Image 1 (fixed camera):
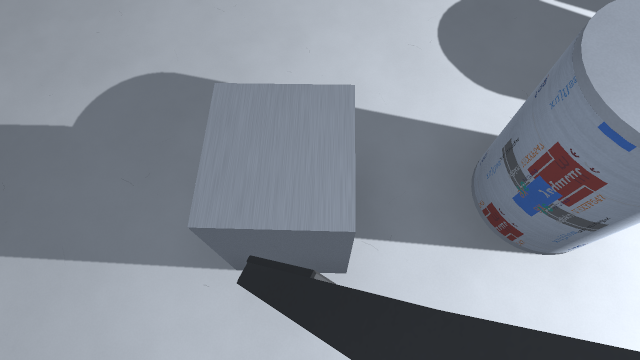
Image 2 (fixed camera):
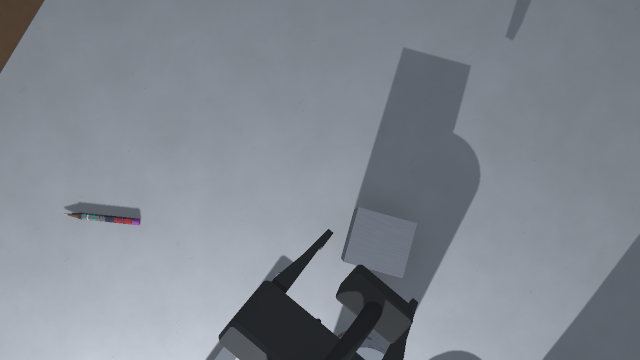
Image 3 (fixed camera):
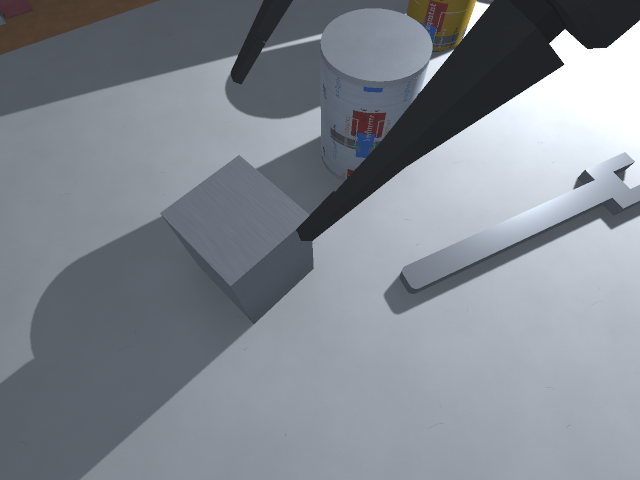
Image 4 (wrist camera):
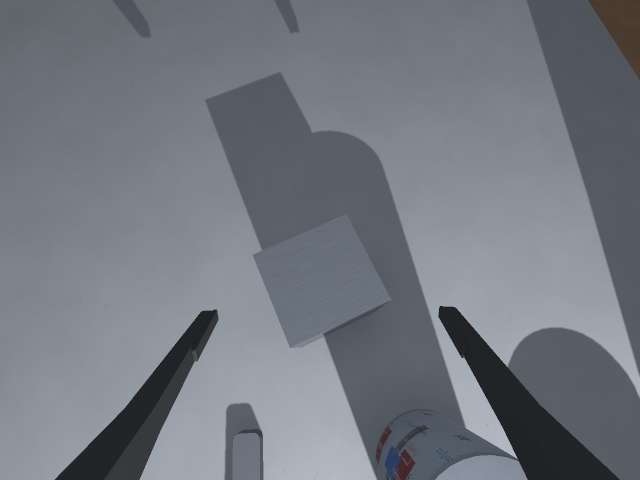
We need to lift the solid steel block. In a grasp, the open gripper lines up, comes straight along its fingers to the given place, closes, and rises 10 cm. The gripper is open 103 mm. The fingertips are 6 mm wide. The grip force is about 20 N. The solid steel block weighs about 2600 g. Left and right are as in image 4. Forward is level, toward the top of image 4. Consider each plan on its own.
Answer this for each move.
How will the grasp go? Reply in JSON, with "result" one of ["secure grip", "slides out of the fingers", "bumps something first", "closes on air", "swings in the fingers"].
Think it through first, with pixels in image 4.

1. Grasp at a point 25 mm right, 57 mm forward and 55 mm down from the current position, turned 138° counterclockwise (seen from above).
Open fingertips: (307, 191) and (425, 285)
Their height above the table: 68 mm
Way in: clear.
The fingers overlap it by 3 mm from their tips.
They meet a corner or a slope.
That's too steep for friction to hold.
Answer: {"result": "slides out of the fingers"}

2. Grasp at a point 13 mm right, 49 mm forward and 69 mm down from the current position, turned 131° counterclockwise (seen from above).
Open fingertips: (298, 204) and (397, 306)
Their height above the table: 54 mm
Way in: clear.
The fingers overlap it by 22 mm from their tips.
They meet a corner or a slope.
That's too steep for friction to hold.
Answer: {"result": "slides out of the fingers"}
